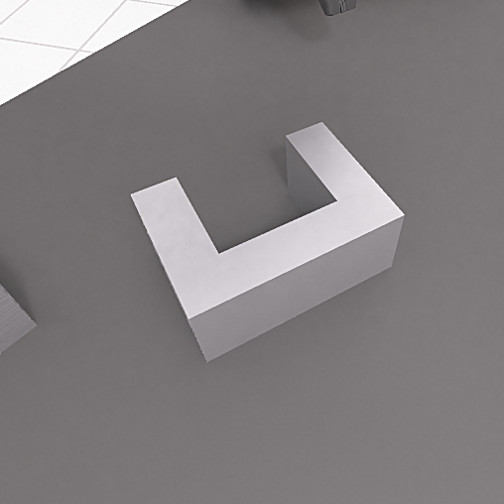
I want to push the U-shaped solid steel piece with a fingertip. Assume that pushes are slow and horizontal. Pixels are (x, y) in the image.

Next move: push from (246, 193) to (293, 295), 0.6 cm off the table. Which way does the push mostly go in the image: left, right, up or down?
down

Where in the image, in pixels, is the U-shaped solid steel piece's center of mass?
(275, 243)

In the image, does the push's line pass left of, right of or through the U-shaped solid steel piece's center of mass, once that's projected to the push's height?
Through it

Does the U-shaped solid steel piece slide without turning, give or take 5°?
Yes.
